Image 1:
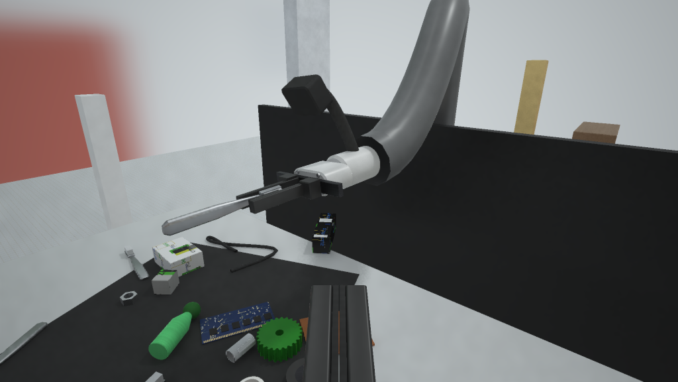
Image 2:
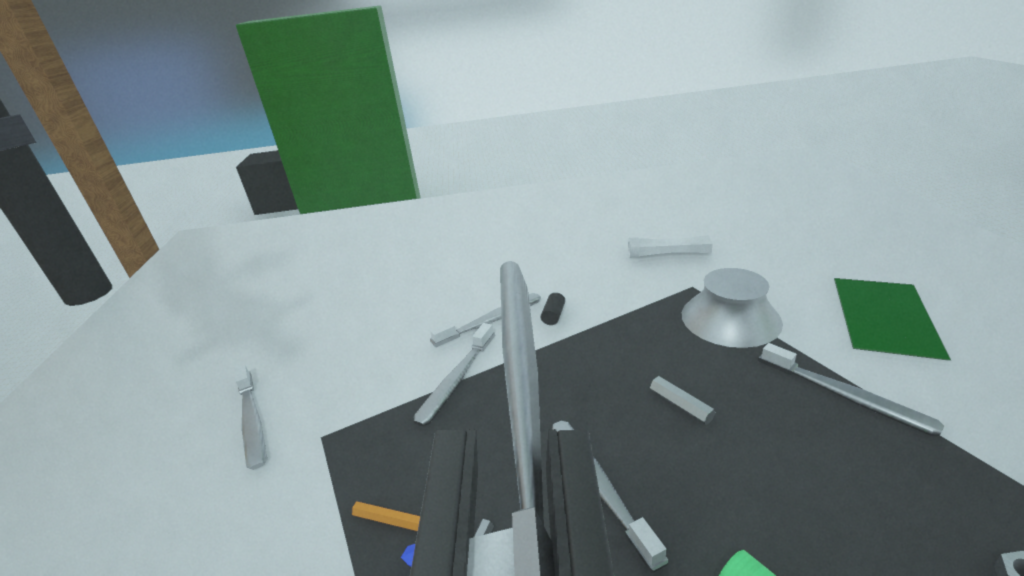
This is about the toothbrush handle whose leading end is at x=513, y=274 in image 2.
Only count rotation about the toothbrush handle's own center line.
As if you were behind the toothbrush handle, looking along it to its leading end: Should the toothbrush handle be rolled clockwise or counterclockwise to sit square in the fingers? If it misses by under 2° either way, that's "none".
Clockwise
